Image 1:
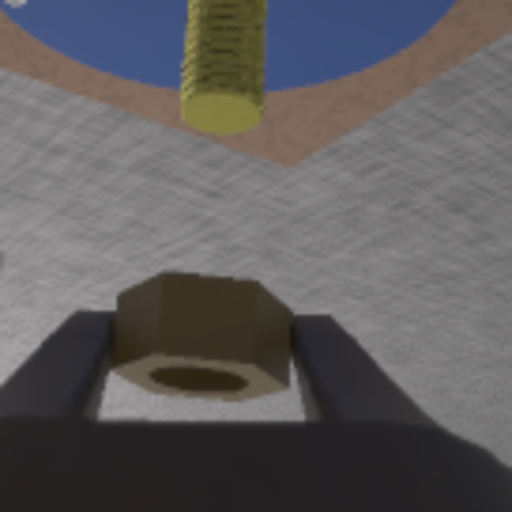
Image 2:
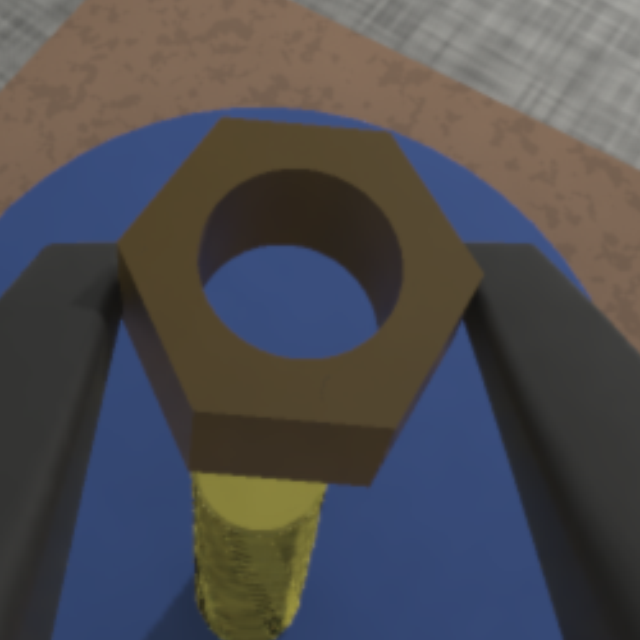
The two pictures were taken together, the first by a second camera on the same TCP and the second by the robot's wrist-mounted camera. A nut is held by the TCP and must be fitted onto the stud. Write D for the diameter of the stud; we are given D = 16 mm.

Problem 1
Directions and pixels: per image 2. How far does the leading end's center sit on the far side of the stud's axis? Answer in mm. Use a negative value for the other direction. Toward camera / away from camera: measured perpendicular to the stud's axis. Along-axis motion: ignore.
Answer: -0.2

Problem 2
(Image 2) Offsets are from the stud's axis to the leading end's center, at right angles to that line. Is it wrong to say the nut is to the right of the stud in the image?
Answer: No

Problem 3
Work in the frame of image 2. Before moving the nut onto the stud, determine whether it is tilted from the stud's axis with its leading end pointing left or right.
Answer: left

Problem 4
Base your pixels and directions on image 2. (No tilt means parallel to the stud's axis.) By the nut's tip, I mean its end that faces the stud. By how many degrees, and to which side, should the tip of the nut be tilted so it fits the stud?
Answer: 2° to the right

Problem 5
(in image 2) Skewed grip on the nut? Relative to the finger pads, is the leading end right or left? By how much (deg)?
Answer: left, 4 degrees
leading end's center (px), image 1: [206, 301]
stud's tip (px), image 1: [221, 114]
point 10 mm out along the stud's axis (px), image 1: [219, 163]
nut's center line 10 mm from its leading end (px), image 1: [200, 359]
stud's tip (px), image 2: [260, 461]
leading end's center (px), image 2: [285, 330]
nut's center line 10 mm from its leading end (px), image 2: [296, 278]
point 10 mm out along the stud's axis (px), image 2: [263, 429]
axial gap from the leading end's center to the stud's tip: 35.9 mm
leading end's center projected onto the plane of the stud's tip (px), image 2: [269, 464]
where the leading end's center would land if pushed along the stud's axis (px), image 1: [216, 113]
